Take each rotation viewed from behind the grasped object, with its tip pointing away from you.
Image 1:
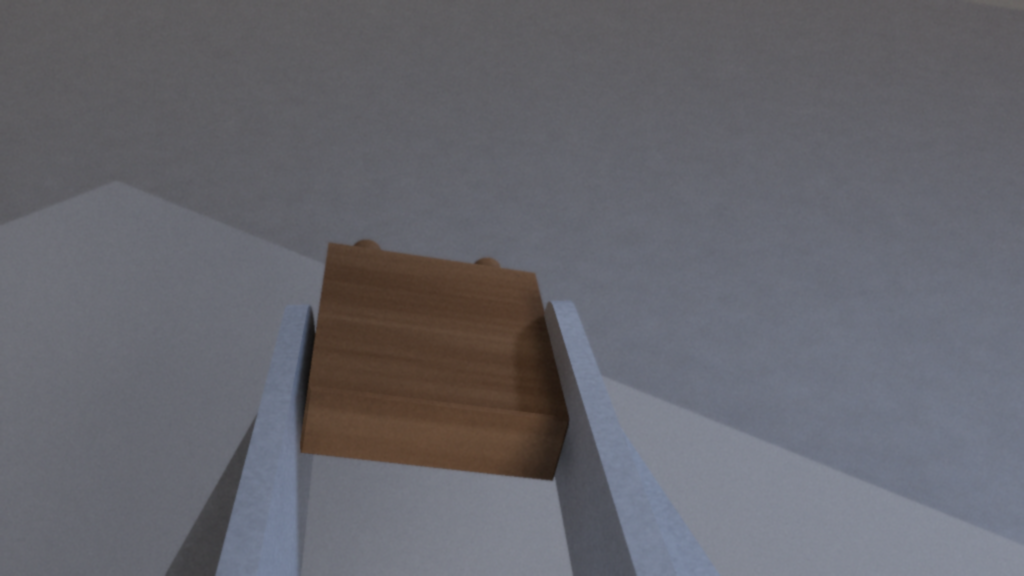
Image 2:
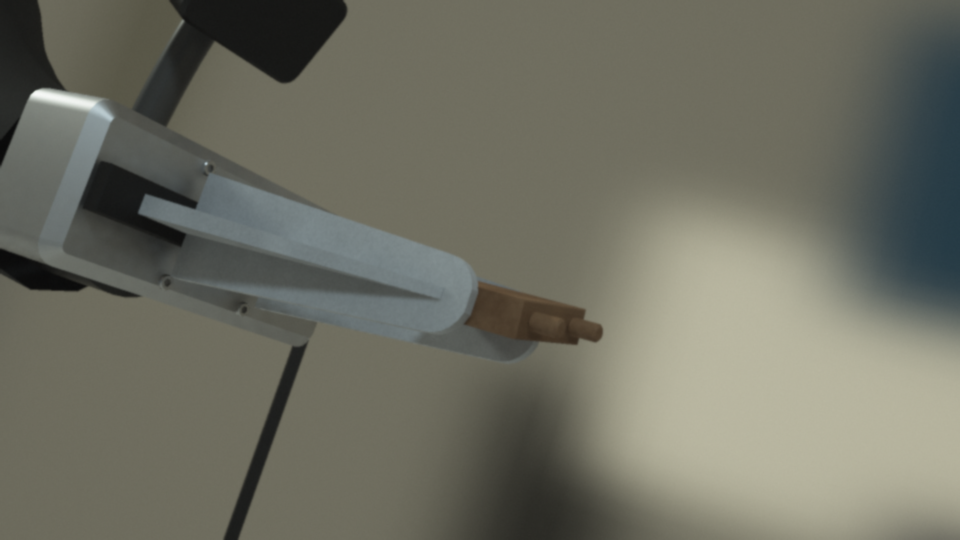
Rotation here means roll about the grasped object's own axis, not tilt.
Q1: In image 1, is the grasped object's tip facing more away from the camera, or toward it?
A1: Away
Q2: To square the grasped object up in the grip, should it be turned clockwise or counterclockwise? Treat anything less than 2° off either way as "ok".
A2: Counterclockwise
